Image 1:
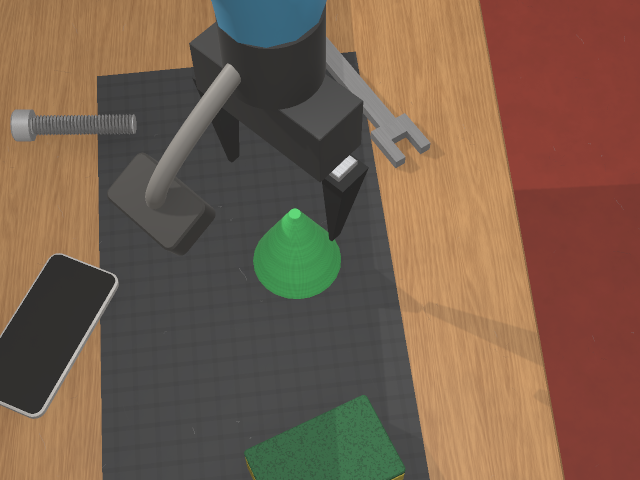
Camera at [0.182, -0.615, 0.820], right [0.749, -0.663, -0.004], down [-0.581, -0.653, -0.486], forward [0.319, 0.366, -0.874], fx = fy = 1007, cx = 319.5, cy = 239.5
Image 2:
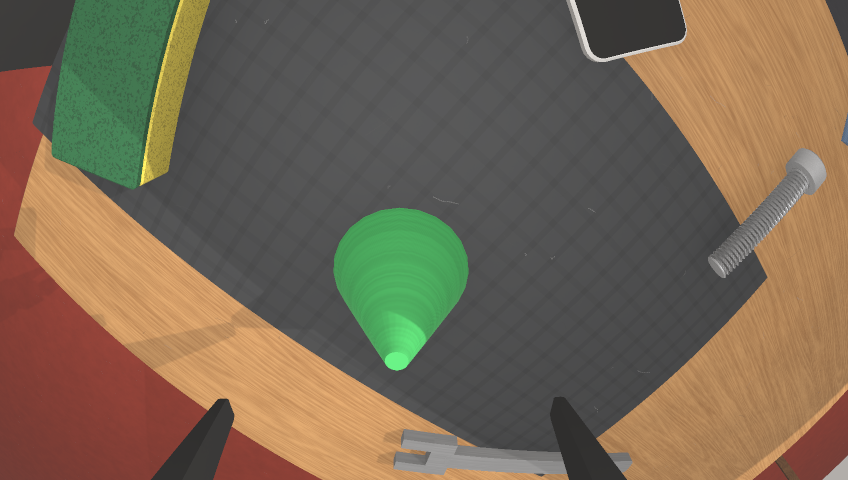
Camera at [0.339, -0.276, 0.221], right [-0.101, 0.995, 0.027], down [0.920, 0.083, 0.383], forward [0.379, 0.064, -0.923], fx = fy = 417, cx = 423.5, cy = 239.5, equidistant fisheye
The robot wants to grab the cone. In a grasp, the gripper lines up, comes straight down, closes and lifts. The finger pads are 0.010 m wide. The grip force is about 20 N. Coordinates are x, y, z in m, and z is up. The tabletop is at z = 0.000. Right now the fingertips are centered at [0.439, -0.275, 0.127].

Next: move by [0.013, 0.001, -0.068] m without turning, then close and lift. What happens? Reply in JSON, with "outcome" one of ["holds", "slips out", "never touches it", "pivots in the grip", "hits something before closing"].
{"outcome": "holds"}
